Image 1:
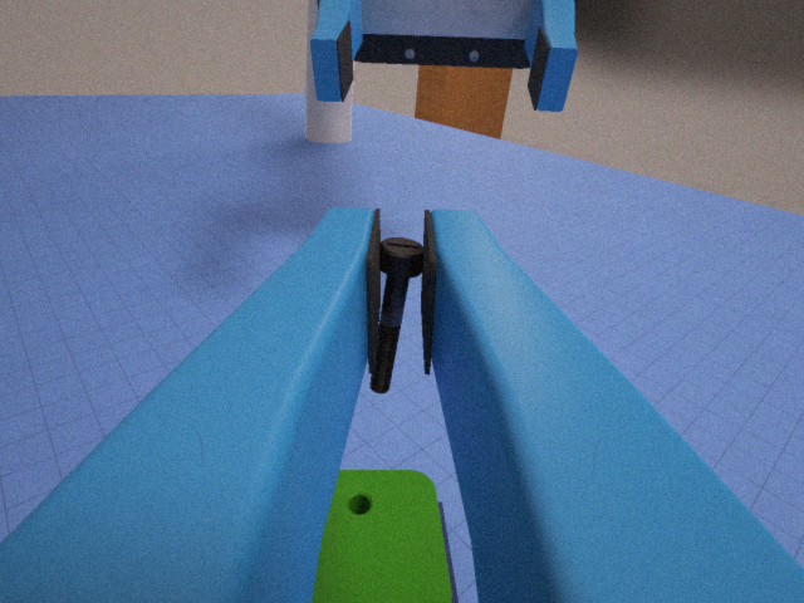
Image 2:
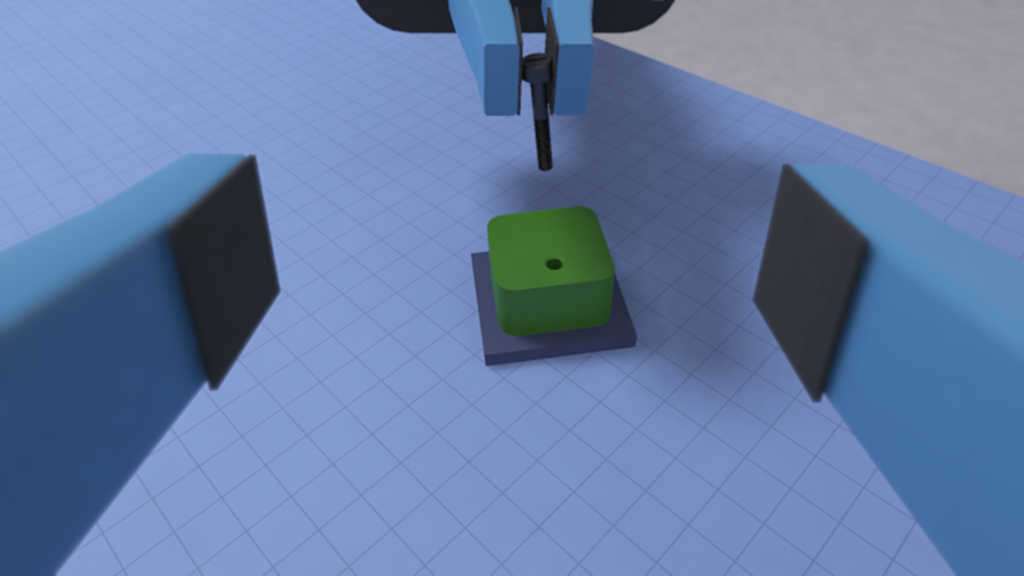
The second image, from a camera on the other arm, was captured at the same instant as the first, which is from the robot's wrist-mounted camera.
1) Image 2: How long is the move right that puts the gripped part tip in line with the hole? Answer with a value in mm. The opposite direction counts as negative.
3.2
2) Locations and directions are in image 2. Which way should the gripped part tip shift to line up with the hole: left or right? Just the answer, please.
Right
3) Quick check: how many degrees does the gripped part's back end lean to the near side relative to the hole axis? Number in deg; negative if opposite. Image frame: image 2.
0
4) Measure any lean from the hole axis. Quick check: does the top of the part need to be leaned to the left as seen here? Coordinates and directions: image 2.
No.
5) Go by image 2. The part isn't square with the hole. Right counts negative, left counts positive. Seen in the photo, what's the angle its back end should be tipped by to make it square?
-4°
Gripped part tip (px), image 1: (379, 387)
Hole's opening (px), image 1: (359, 503)
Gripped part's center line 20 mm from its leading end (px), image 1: (391, 317)
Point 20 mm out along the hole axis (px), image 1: (362, 453)
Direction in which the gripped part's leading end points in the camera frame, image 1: [-0.15, 0.86, 0.49]
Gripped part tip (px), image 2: (545, 167)
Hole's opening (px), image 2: (554, 263)
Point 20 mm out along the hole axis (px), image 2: (554, 221)
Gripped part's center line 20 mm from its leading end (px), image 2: (540, 112)
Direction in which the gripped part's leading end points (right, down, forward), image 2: [0.11, 0.70, 0.71]
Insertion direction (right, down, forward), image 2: [0.04, 0.70, 0.71]
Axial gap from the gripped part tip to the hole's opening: 42.9 mm
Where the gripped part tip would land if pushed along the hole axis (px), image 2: (545, 263)
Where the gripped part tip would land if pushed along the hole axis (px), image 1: (370, 503)
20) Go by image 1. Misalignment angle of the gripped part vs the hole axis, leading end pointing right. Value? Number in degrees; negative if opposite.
-4
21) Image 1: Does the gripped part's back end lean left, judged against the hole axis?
No
